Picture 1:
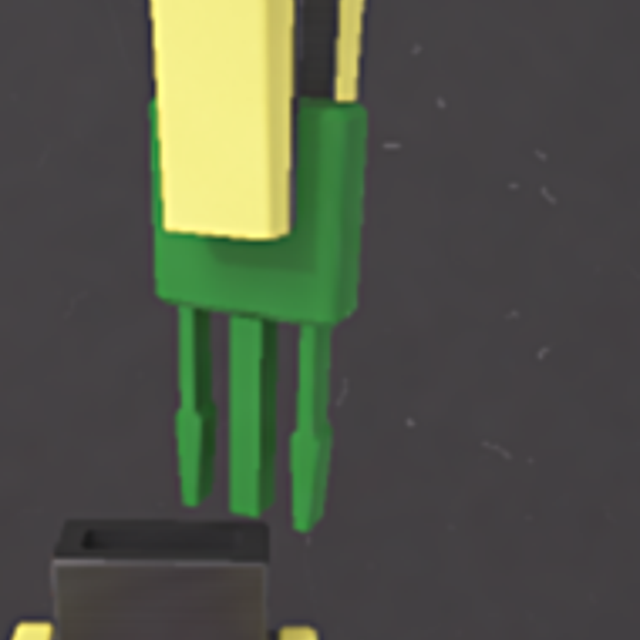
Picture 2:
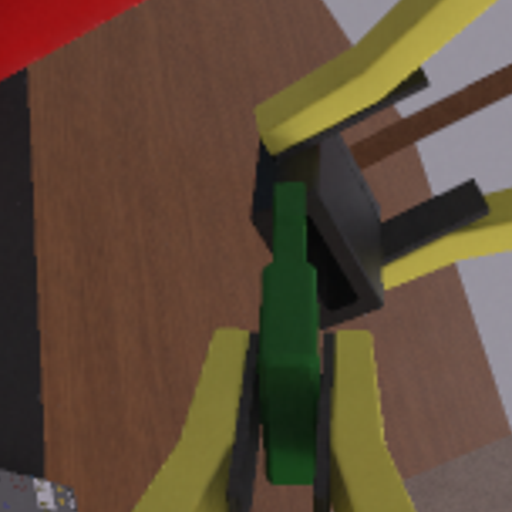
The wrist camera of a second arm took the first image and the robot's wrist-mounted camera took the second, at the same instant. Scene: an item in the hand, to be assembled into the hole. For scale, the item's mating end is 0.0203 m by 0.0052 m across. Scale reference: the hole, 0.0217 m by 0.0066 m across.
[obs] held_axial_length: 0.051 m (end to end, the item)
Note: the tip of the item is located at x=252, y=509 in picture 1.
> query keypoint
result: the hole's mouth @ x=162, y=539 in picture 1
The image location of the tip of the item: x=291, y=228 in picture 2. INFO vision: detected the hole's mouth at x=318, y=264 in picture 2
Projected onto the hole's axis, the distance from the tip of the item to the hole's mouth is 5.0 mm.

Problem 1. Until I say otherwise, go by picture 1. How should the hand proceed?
Swing the item's tail end 2 degrees to the far side, pivoting on its tip. Twist it 25 degrees counterclockwise, as seen from its tail end. Shift the item 0.0120 m left and 0.0012 m to the far side. Then push it straight in.
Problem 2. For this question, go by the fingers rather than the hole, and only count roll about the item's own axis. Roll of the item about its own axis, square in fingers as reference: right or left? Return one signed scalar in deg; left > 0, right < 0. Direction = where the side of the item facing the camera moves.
0
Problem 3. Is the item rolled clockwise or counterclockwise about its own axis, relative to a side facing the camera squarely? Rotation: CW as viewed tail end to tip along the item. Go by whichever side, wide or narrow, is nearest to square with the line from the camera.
clockwise
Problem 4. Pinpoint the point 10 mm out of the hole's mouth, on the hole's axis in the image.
x=161, y=471
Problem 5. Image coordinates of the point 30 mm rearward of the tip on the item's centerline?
x=254, y=286
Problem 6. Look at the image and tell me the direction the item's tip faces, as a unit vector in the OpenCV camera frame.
[-0.01, 0.85, 0.52]
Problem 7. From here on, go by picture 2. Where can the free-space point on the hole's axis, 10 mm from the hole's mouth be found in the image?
x=317, y=297
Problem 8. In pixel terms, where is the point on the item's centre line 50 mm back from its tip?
x=291, y=423
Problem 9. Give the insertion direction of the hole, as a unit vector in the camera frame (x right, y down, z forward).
[-0.01, -0.60, 0.80]
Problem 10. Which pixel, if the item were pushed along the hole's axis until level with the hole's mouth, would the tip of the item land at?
x=292, y=212
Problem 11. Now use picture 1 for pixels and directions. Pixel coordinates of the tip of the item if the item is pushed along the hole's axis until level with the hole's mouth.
x=251, y=543
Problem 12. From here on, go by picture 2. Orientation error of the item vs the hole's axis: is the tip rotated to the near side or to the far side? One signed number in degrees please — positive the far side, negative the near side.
1
